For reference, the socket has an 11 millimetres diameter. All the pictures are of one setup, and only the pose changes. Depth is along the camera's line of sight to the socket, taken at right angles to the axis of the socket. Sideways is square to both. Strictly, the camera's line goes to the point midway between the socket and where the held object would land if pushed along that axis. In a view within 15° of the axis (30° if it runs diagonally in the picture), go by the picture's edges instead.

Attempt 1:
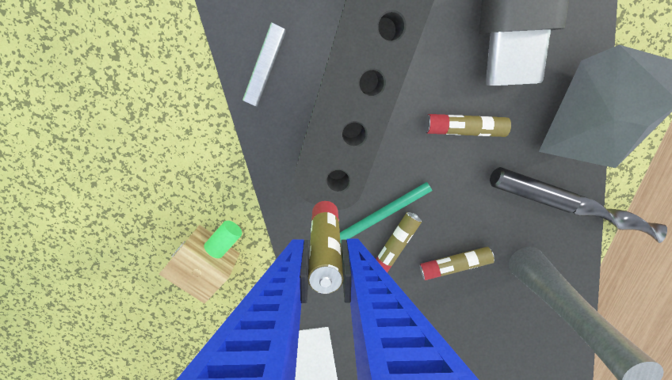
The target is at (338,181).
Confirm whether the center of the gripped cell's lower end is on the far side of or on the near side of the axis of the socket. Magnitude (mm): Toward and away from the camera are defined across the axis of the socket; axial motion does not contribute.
far side, 3.0 mm
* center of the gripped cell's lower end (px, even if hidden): (325,212)

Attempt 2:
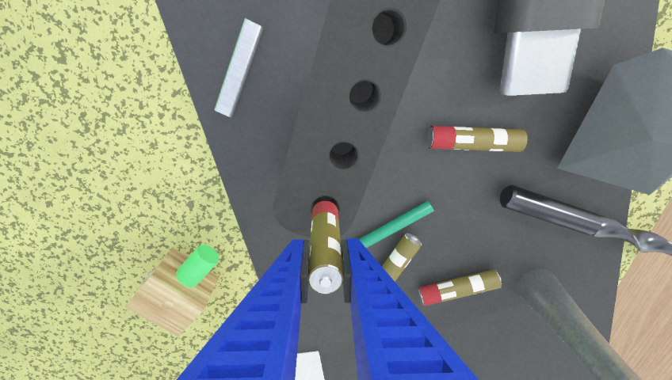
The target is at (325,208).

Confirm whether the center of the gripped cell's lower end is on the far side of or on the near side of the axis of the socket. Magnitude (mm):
0.0 mm
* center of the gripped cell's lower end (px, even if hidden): (325,212)

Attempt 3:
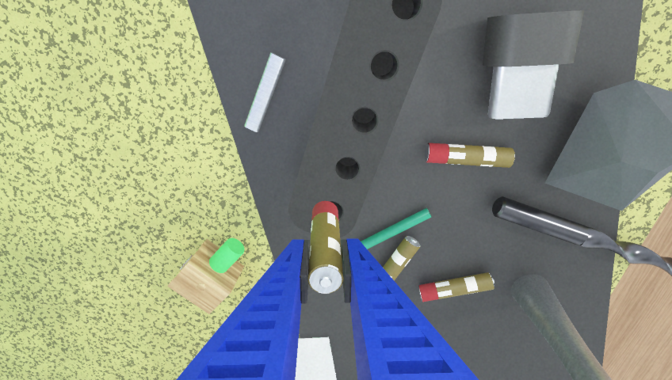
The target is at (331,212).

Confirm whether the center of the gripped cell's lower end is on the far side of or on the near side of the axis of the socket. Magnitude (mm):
near side, 13.5 mm
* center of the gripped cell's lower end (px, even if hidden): (325,212)

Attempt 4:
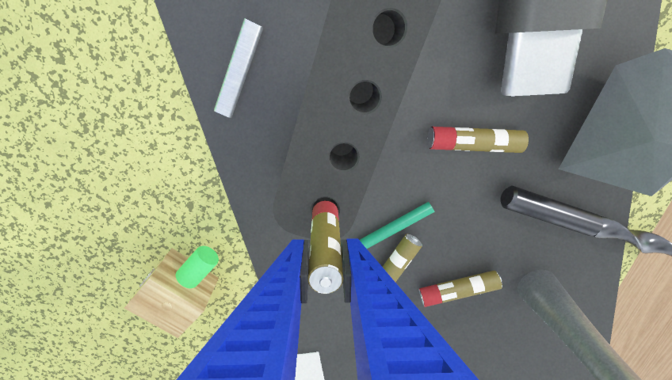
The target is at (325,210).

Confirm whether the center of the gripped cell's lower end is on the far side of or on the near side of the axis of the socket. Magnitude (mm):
near side, 0.2 mm
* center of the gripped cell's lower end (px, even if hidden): (325,212)

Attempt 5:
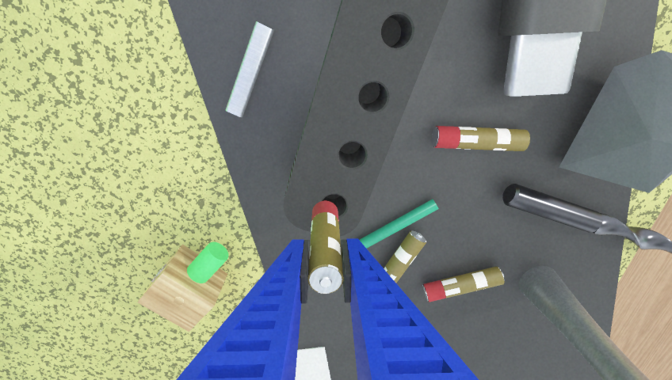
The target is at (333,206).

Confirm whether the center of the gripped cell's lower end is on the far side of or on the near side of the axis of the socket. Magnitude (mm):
near side, 1.1 mm
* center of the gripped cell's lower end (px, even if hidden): (325,211)

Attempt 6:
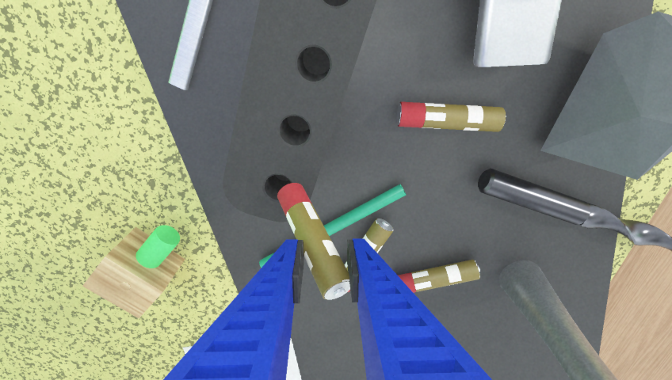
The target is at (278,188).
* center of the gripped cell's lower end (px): (290,192)

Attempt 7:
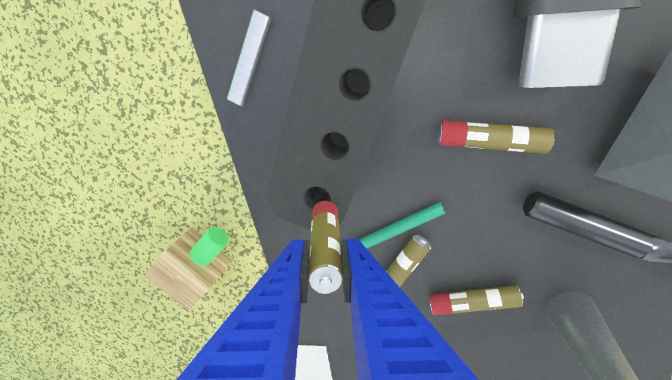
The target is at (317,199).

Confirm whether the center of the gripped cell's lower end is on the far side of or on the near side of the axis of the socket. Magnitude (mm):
far side, 2.2 mm
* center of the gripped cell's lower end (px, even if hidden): (325,212)

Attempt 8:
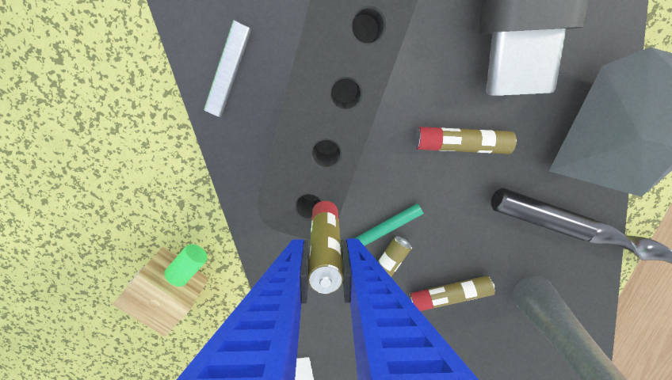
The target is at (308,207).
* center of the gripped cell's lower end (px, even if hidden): (325,212)
